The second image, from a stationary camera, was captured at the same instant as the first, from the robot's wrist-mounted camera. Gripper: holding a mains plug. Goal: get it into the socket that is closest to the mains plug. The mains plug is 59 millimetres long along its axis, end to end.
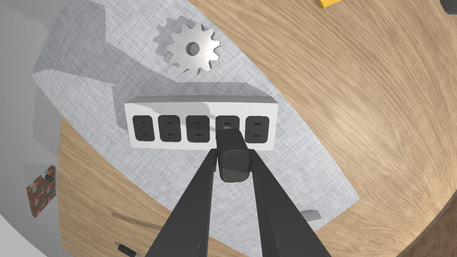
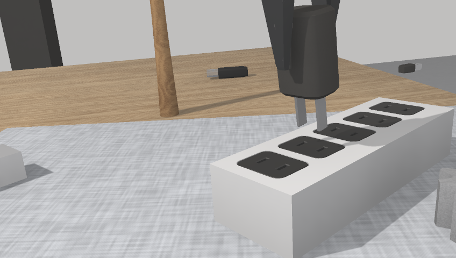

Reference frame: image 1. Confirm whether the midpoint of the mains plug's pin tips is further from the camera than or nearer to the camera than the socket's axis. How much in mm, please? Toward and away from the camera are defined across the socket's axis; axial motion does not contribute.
0.2 mm nearer
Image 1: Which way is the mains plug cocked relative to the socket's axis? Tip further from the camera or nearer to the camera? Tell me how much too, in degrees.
0°
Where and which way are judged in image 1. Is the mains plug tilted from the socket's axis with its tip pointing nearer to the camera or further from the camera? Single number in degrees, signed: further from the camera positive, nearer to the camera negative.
0
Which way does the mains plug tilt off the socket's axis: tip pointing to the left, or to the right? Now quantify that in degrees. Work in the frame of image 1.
6° left
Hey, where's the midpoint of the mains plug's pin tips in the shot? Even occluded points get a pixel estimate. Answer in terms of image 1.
[226, 133]
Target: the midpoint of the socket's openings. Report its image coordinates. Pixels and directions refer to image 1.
[227, 129]
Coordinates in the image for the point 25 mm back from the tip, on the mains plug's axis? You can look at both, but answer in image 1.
[229, 145]
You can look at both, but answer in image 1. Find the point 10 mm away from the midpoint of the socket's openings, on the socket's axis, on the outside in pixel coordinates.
[227, 133]
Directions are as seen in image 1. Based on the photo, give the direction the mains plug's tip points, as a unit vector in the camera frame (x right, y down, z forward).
[-0.11, -0.38, 0.92]
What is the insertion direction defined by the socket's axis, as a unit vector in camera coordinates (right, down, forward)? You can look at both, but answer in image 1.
[0.00, -0.37, 0.93]
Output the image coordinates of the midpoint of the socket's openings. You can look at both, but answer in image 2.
[311, 146]
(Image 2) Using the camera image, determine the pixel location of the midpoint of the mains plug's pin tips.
[312, 127]
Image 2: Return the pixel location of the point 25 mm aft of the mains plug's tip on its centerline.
[308, 79]
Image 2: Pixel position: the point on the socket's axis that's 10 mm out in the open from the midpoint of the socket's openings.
[310, 127]
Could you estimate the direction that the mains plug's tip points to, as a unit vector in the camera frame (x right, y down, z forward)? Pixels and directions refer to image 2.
[0.15, 0.92, 0.37]
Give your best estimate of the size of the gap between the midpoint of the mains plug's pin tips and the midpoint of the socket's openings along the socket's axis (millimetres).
10.1
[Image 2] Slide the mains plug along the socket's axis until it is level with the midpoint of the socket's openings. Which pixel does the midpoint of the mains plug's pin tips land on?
[312, 145]
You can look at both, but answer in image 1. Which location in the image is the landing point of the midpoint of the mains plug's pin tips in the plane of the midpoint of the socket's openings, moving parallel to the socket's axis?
[226, 129]
